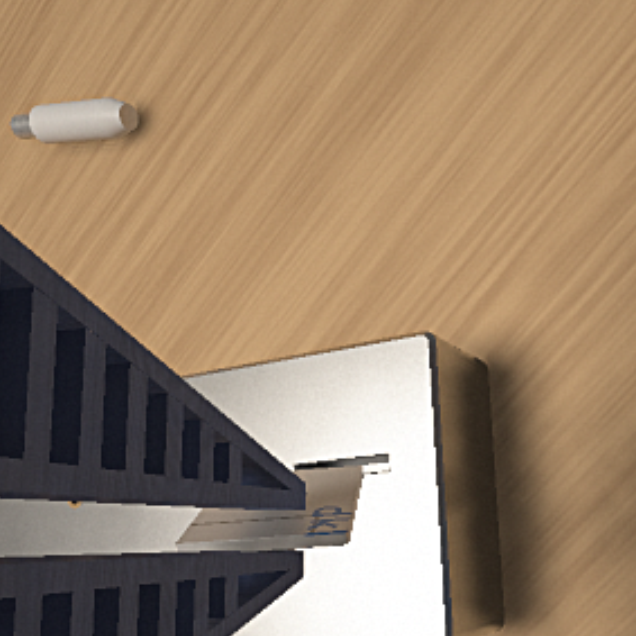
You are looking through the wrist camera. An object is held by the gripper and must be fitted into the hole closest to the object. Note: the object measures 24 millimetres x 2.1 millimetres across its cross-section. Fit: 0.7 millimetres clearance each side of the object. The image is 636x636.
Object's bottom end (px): (295, 475)
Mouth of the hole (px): (340, 467)
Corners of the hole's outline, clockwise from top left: (295, 465), (388, 455), (388, 470), (295, 480)
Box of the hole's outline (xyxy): [295, 455, 388, 480]
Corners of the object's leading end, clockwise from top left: (227, 475), (362, 465), (363, 476), (229, 486)
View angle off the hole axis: 31.8 degrees
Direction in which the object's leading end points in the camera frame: [-0.02, -0.28, 0.96]
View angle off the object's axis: 19.4 degrees
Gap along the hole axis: 42.5 mm
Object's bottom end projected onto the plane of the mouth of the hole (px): (404, 487)
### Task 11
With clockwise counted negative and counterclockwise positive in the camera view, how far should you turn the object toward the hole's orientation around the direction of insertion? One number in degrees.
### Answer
+4.0°
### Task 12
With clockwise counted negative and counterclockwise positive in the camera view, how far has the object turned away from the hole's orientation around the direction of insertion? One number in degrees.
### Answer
-4.0°
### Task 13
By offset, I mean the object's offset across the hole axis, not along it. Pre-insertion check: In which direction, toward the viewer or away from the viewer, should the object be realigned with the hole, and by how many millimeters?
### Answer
Away from the viewer, 17.3 mm
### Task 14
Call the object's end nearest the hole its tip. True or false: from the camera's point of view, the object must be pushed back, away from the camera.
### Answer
True
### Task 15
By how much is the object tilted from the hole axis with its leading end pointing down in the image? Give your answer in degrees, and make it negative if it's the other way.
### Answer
-17.9
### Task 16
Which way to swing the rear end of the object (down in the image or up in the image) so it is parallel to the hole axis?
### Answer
Up
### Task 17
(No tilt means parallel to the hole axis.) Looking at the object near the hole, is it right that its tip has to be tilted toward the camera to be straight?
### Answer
Yes
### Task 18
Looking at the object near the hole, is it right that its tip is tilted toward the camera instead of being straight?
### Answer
No
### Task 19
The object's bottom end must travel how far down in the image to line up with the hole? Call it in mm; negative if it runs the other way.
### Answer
-2.7
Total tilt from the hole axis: 33.3 degrees
